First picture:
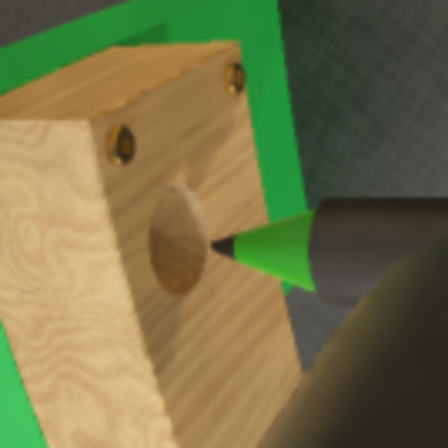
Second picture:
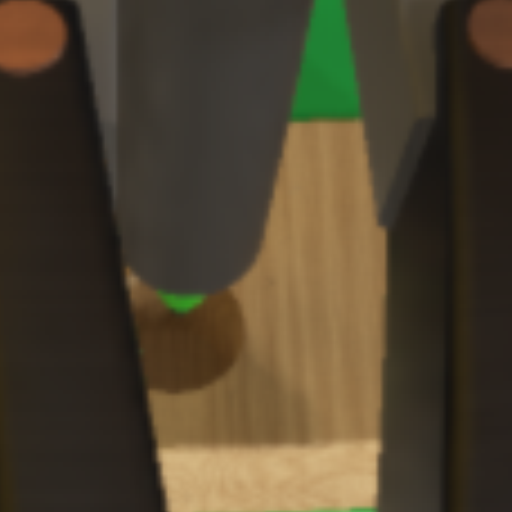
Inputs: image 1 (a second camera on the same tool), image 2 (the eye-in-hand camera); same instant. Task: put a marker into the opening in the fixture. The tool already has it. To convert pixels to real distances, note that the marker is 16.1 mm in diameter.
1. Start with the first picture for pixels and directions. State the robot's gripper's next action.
It's lined up and straight, so guide it straight in.
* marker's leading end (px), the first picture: (213, 246)
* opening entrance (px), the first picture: (179, 240)
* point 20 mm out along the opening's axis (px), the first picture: (286, 245)
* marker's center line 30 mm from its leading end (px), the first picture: (387, 252)
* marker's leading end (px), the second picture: (179, 310)
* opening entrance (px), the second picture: (173, 327)
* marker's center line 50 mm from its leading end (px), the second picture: (206, 66)
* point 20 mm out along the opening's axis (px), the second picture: (181, 255)
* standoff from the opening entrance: 0.70 cm
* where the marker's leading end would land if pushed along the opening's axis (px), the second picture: (176, 332)
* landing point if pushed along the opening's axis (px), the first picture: (177, 244)
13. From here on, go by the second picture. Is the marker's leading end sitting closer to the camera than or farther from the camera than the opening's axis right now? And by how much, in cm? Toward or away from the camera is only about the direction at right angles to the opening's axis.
closer, 0.07 cm
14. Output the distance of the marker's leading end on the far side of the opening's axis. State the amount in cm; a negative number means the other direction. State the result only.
-0.07
